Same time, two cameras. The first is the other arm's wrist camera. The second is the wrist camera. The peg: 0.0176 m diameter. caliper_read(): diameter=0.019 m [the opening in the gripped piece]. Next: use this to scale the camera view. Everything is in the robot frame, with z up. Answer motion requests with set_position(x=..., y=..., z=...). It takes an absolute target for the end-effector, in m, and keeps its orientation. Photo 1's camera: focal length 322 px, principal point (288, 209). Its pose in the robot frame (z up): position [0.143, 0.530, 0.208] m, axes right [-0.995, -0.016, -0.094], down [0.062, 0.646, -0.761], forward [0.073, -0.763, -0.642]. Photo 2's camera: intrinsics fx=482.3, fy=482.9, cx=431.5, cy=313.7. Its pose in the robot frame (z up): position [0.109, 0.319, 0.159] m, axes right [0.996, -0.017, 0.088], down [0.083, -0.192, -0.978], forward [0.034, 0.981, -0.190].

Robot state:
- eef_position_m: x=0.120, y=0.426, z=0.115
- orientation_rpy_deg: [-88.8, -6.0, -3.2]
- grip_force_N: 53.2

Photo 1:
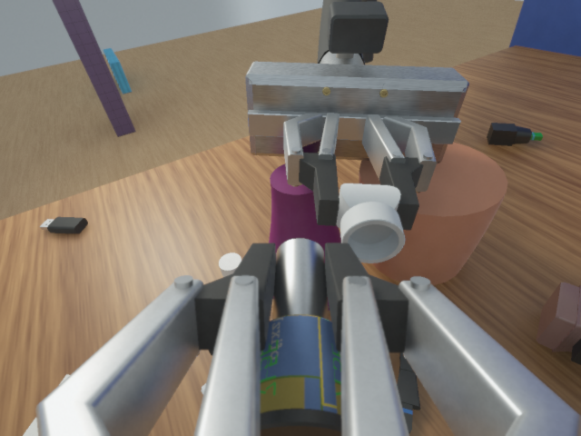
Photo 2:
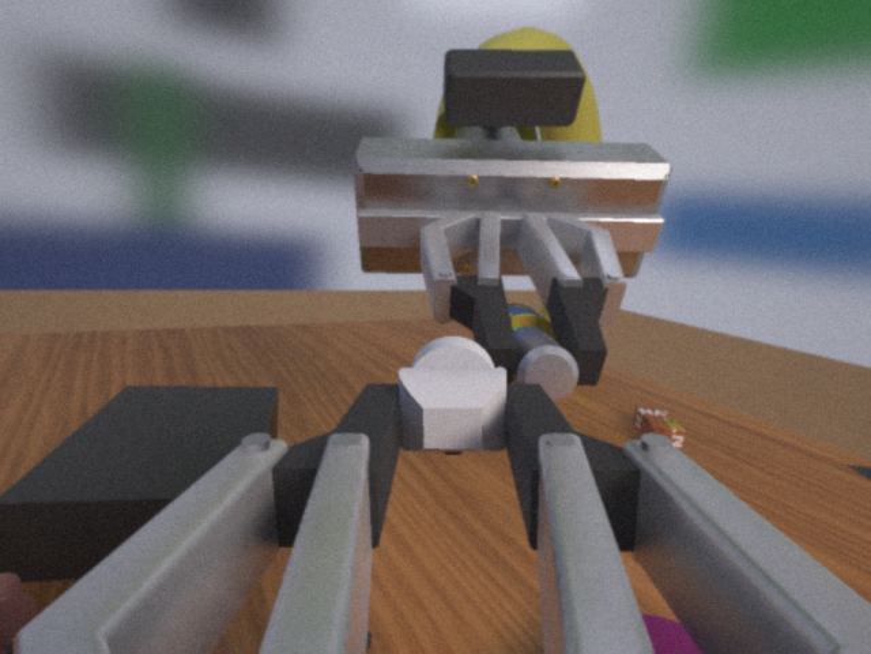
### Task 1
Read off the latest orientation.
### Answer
[-88.8, -6.0, -3.2]

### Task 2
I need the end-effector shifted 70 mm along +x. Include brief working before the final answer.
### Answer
Now at x=0.120, y=0.426, z=0.115
Move by x=0.070, y=0.000, z=0.000
x: 0.120 + 0.070 = 0.190
y: 0.426 + 0.000 = 0.426
z: 0.115 + 0.000 = 0.115
So: set_position(x=0.190, y=0.426, z=0.115)
